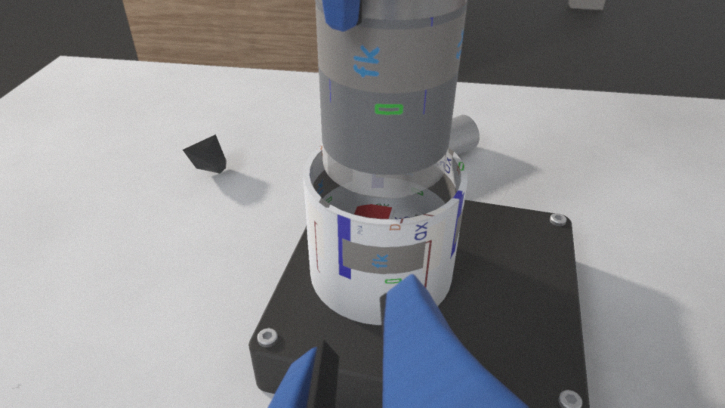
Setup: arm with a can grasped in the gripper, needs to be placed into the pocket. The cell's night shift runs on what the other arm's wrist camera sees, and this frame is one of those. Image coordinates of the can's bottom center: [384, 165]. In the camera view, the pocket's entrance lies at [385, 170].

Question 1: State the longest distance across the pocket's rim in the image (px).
152 px

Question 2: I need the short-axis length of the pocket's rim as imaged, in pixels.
88 px

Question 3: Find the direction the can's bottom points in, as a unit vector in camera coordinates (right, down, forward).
[-0.01, 0.78, 0.62]

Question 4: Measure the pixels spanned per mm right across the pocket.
3.4

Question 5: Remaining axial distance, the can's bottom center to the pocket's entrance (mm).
1.8 mm

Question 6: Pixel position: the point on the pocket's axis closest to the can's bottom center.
[385, 165]

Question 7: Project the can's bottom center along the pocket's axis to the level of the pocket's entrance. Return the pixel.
[384, 170]

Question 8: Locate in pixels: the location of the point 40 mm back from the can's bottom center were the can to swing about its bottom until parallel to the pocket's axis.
[389, 31]

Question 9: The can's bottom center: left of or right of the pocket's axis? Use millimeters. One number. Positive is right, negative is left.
-0.3

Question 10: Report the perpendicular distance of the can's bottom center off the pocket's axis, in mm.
0.4 mm
